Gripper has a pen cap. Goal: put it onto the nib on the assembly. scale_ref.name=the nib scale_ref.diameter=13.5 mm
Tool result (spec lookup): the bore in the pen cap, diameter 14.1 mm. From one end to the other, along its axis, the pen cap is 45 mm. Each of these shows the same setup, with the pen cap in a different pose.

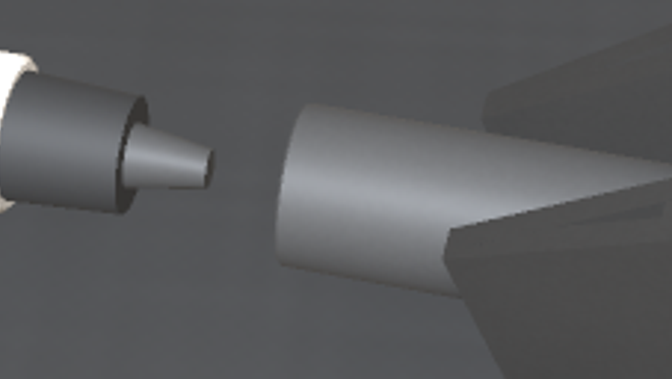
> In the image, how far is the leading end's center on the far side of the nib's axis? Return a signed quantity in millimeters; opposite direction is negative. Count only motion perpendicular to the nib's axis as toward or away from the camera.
0.0
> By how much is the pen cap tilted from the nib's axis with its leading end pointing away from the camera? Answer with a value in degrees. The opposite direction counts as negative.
0.0
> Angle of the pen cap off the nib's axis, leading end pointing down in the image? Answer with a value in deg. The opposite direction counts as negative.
0.0
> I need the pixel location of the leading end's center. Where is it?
(293, 183)
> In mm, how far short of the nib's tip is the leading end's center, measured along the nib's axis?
8.7 mm

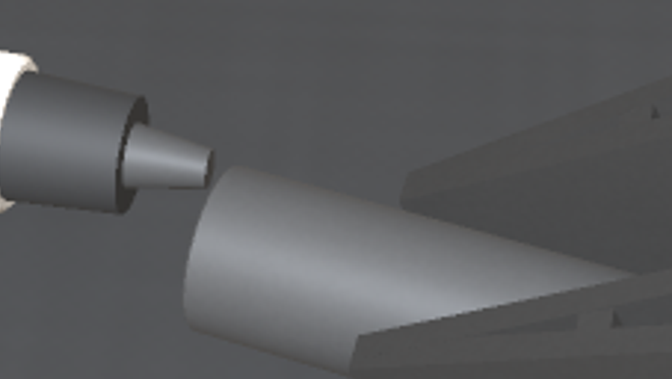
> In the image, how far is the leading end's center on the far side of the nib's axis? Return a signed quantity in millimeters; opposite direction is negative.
-8.4
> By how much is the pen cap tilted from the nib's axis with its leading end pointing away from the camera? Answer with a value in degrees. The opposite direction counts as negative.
5.6
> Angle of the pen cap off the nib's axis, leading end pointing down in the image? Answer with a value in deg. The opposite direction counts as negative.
-5.1
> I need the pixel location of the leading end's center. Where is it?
(214, 247)
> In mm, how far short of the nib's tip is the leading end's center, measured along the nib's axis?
3.5 mm

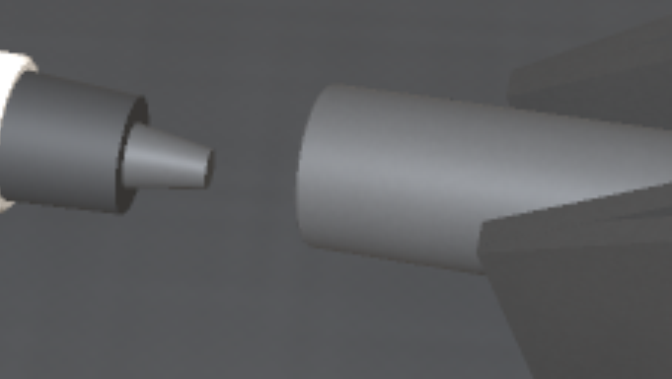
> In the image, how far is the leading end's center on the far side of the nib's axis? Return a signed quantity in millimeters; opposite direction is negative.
0.6
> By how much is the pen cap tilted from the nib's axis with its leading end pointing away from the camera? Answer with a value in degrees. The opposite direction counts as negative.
8.1
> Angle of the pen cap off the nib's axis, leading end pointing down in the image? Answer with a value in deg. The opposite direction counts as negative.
1.2
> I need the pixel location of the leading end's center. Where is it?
(321, 165)
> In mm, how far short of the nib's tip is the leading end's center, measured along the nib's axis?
11.1 mm

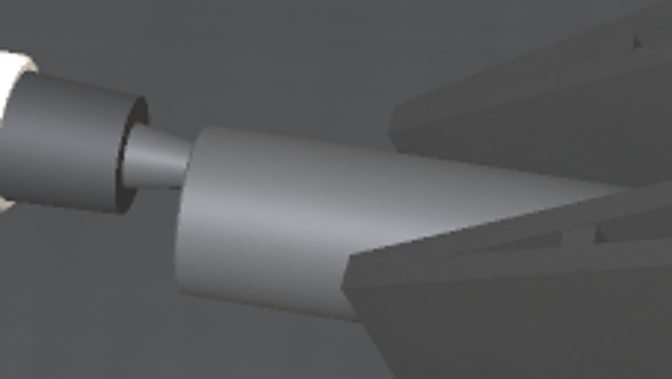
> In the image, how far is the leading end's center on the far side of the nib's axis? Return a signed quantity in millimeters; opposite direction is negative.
-9.5
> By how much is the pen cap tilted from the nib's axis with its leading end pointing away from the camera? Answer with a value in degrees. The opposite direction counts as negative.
-0.9
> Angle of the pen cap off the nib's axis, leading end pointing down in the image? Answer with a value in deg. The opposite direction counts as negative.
1.4
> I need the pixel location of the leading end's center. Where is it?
(193, 209)
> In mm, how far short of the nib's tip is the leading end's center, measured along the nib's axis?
1.0 mm

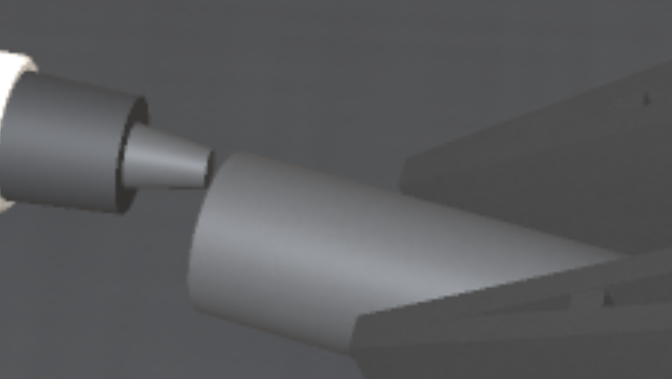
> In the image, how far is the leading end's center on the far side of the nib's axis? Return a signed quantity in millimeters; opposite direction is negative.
-1.2
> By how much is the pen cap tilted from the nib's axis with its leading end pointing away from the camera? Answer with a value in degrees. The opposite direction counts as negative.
6.6
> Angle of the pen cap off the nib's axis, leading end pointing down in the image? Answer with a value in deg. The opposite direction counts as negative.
-5.0
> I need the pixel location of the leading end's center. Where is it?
(218, 230)
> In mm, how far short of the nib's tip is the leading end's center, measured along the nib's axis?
2.2 mm

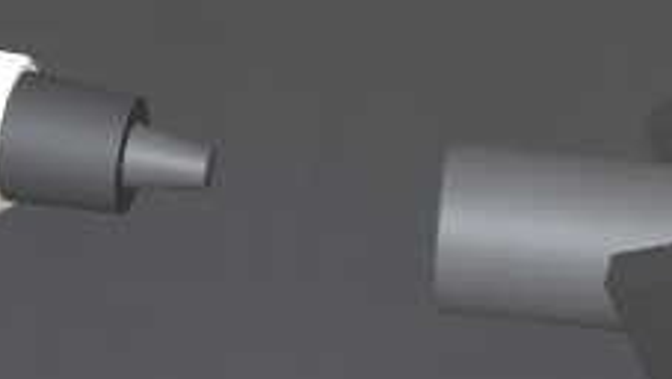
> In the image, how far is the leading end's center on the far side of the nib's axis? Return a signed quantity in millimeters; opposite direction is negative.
-1.7
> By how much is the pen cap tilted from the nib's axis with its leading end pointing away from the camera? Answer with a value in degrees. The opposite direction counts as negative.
-2.4
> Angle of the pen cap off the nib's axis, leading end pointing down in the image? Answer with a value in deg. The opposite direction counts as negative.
4.0
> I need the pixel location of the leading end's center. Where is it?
(442, 226)
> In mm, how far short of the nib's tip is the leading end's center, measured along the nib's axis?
24.4 mm

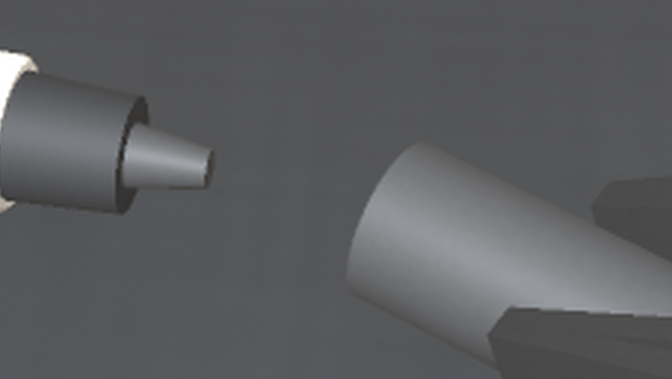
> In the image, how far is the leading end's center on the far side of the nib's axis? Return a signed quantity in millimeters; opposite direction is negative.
-2.7
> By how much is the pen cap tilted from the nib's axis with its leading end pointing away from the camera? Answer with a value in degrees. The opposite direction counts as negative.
11.4
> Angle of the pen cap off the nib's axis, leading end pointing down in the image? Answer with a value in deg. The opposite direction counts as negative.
-15.6
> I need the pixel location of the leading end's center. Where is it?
(388, 217)
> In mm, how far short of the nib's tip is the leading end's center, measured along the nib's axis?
19.1 mm
